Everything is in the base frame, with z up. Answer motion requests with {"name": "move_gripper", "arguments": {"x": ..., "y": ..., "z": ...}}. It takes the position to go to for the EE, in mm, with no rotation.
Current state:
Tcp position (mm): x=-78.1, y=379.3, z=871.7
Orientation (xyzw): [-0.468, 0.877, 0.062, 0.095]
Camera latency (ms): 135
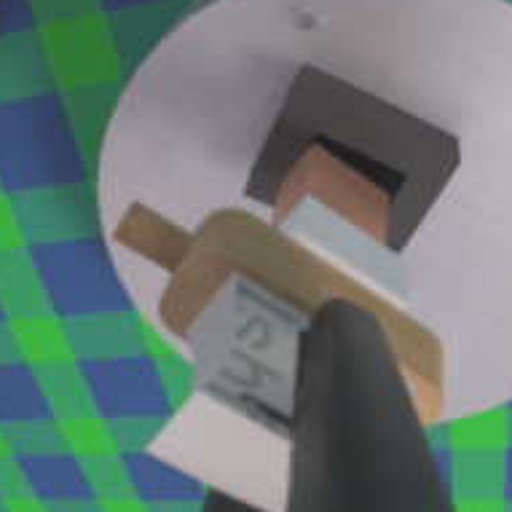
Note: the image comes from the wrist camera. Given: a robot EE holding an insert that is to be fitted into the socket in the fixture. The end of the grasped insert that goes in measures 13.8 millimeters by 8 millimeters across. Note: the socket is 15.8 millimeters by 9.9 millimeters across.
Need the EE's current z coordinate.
871.7

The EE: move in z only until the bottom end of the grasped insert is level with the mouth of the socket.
{"name": "move_gripper", "arguments": {"x": -78.1, "y": 379.3, "z": 866.8}}
